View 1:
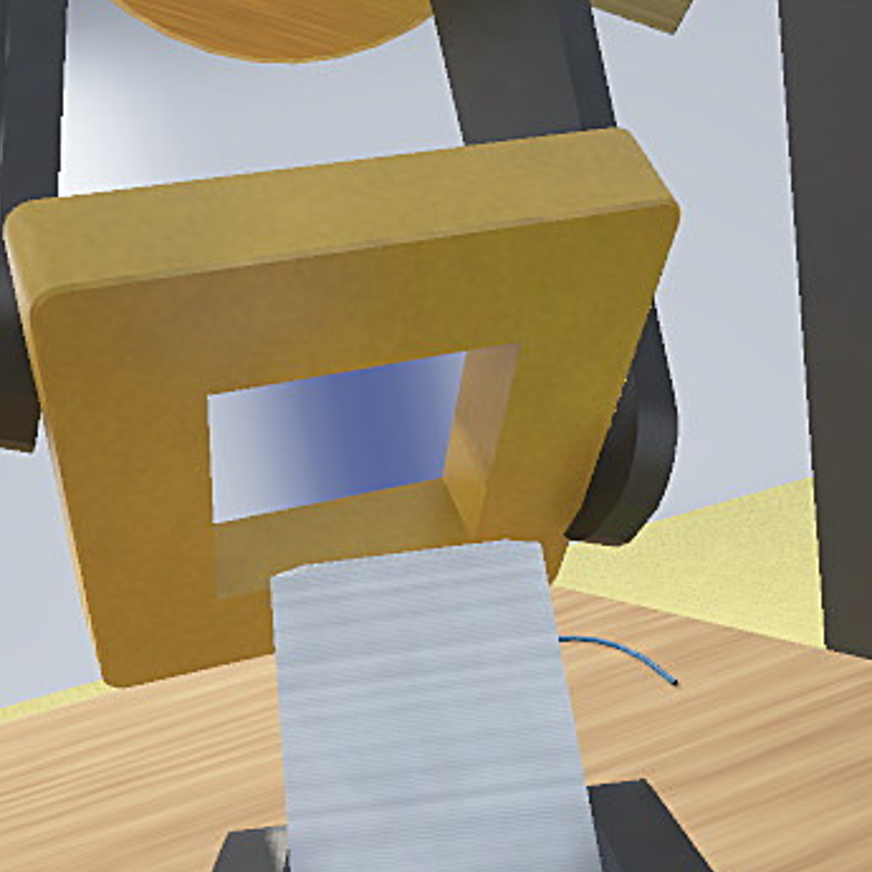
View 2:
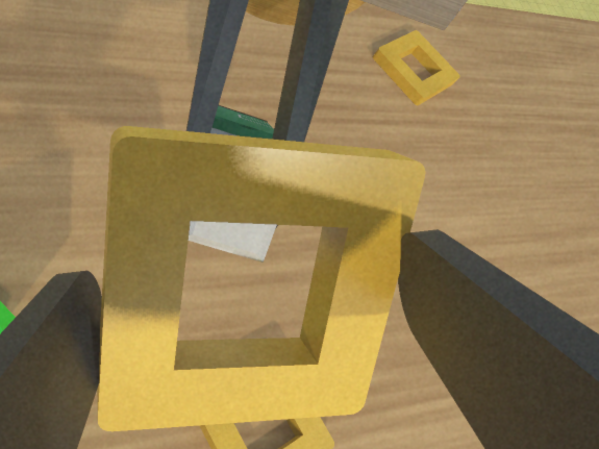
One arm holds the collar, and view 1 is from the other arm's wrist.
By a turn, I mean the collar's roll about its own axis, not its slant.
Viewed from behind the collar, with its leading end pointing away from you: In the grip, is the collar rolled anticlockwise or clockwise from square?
clockwise

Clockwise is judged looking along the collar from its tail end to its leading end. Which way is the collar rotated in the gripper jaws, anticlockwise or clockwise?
clockwise
